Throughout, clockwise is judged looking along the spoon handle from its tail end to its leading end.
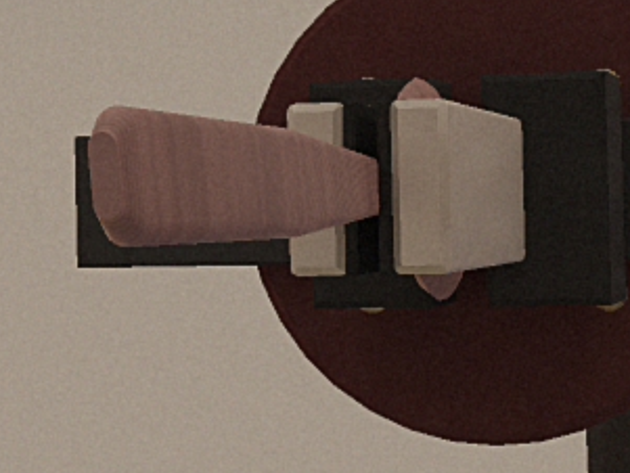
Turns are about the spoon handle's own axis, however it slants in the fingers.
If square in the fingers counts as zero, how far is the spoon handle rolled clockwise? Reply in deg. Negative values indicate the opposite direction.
5
